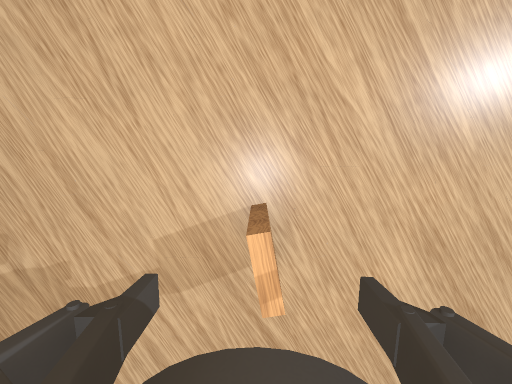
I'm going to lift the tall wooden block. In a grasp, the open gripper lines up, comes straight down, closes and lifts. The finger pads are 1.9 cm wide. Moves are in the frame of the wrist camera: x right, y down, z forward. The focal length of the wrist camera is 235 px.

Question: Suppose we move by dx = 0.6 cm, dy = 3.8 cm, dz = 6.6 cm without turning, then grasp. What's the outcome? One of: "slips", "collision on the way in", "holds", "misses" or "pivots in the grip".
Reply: holds

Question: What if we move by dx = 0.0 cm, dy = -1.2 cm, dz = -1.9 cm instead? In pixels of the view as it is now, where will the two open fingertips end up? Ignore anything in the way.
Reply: (141, 282) and (378, 286)

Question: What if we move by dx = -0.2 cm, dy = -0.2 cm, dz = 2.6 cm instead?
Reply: (172, 270) and (338, 272)

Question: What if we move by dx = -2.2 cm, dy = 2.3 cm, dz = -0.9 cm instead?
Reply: (106, 344) and (321, 348)

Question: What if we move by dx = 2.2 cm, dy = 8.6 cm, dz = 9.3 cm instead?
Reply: (223, 342) and (338, 344)

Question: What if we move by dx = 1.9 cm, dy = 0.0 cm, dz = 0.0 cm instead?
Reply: (194, 290) and (394, 293)

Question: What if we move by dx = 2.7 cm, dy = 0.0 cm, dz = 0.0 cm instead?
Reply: (209, 290) and (410, 293)

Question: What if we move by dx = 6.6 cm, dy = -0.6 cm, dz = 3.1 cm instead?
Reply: (278, 261) and (439, 263)

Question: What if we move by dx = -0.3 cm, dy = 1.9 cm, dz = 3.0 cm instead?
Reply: (172, 300) and (333, 303)
